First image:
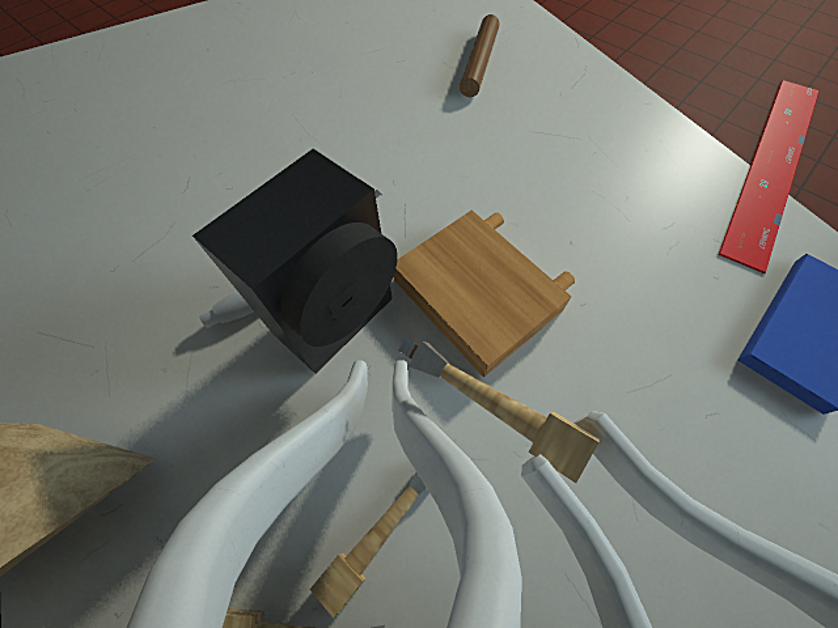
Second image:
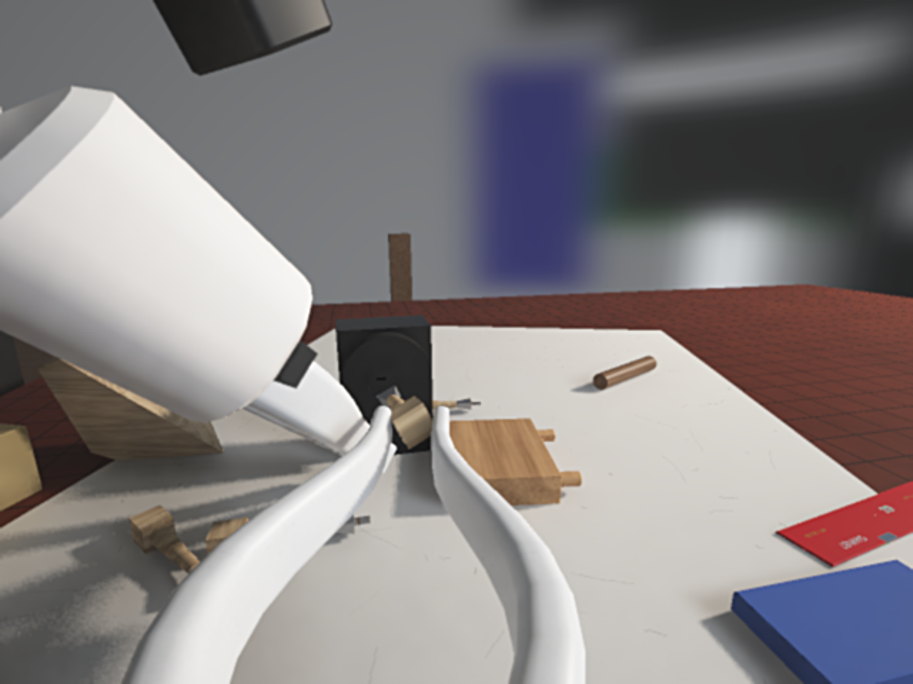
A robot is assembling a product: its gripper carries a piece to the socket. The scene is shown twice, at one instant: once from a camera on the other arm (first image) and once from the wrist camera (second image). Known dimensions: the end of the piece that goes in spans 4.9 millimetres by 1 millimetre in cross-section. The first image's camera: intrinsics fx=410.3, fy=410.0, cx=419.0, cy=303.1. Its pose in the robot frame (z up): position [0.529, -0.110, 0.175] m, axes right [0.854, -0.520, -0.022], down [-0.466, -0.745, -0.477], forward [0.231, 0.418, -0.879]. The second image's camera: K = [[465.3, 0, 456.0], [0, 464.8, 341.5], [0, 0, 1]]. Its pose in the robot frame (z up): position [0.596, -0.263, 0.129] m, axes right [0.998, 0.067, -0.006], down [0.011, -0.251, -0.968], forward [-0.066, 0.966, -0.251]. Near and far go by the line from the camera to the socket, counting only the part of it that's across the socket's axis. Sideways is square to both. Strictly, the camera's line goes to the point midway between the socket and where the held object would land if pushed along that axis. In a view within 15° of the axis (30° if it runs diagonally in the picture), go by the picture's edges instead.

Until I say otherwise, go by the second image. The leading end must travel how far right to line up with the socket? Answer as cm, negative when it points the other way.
-0.1
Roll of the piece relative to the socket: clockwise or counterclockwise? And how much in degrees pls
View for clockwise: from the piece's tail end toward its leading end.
Can't tell exactly from this view: somewhere between 12° counterclockwise and 50° counterclockwise. I'd look again from closer, or from another side.
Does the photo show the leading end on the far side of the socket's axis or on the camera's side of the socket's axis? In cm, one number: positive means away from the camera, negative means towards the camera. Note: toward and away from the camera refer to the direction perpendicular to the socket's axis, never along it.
-0.2
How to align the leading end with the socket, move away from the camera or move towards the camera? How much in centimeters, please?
Away, 0.2 cm
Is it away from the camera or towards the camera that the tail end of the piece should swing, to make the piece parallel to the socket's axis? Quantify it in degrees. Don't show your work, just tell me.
Away, 8°
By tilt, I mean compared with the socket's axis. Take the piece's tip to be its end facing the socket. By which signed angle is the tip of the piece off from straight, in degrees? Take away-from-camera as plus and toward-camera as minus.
+8°
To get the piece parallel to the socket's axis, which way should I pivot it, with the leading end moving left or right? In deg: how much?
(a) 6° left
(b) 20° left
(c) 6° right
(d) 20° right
c
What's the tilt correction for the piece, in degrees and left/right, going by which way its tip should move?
6° right
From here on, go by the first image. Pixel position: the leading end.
(402, 344)
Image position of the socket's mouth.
(347, 302)
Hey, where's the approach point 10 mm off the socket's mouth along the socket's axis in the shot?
(367, 318)
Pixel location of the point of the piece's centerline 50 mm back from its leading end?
(543, 432)
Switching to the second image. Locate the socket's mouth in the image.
(381, 378)
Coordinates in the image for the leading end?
(386, 392)
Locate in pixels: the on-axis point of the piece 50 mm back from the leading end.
(408, 417)
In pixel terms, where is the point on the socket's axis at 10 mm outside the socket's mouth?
(382, 385)
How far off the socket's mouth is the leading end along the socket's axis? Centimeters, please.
2.6 cm
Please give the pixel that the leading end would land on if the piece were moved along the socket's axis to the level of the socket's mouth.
(381, 375)
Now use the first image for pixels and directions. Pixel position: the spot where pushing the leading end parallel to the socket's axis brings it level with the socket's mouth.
(346, 299)
